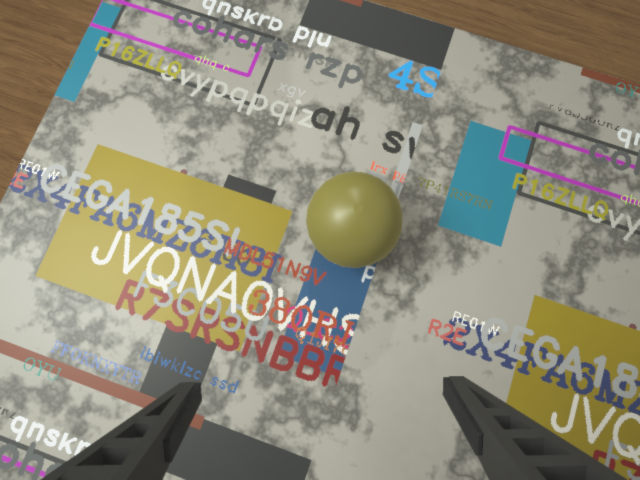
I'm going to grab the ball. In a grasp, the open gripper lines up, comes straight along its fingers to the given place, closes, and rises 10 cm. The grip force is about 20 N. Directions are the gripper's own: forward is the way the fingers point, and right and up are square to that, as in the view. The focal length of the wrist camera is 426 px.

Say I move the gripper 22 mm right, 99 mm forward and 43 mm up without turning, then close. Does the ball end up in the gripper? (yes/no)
yes

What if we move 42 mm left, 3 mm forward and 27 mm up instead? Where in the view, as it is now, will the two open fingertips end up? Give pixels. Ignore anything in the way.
[67, 309] and [310, 303]
